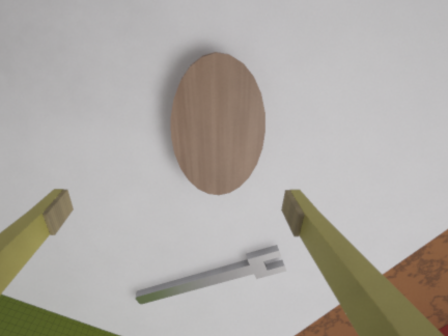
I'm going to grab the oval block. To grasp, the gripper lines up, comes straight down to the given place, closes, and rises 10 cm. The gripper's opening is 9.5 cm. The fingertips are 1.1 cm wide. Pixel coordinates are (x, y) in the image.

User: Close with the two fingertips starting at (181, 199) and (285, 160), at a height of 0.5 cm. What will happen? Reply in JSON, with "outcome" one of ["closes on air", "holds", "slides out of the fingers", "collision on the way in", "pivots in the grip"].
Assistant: {"outcome": "slides out of the fingers"}
